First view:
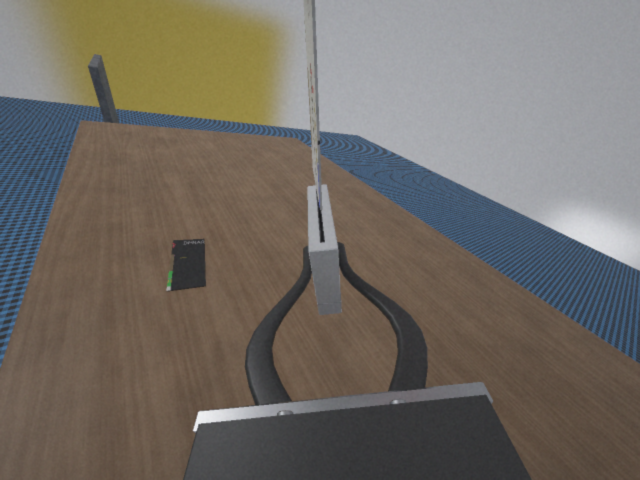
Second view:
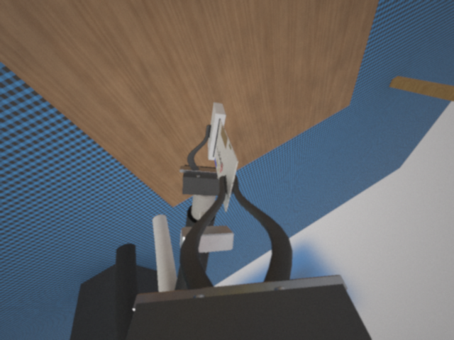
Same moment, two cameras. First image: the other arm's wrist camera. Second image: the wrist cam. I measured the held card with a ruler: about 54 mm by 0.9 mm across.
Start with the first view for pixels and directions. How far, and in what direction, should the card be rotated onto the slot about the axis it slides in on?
2 degrees clockwise
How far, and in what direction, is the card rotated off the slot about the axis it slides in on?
2 degrees counterclockwise
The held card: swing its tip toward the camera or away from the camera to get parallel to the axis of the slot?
Away
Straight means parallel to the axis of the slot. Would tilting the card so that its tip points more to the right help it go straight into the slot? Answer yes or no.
yes
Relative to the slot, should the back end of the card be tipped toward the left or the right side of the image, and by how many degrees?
Toward the left side, 3 degrees
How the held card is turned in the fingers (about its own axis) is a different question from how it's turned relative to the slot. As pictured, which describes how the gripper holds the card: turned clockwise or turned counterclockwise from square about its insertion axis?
It's held turned clockwise from square.
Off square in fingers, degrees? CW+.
+14°
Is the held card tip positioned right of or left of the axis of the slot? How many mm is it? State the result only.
Left, 0.1 mm
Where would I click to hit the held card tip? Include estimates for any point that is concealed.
[316, 185]
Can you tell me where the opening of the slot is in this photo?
[319, 210]
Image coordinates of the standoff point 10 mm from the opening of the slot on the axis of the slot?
[317, 193]
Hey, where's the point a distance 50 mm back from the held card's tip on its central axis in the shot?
[310, 61]
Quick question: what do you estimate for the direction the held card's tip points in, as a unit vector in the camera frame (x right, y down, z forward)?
[0.04, 0.82, 0.58]
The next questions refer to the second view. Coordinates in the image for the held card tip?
[217, 141]
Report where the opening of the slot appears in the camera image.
[216, 139]
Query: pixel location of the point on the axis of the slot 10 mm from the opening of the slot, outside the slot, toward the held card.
[216, 143]
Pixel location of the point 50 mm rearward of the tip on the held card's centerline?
[223, 164]
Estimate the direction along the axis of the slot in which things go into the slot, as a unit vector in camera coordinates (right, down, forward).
[-0.11, -0.62, 0.78]
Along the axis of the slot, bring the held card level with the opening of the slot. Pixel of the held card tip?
[216, 136]
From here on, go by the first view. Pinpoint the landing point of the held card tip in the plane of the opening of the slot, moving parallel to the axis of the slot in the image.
[319, 207]
